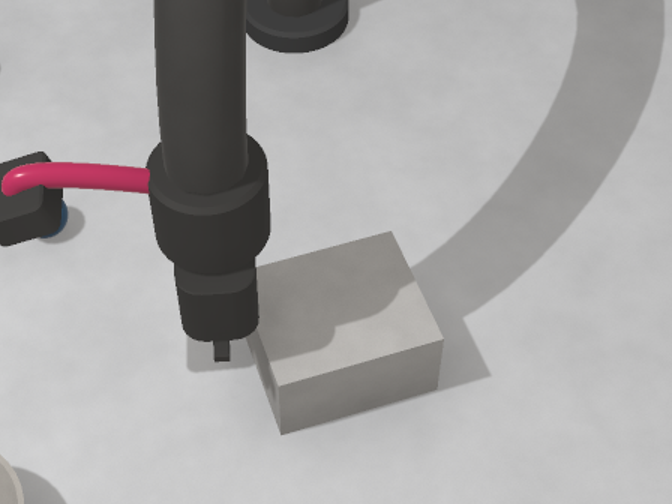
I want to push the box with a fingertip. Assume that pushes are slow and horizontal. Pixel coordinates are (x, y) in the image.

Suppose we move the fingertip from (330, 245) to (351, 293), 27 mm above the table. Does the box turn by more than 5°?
Yes
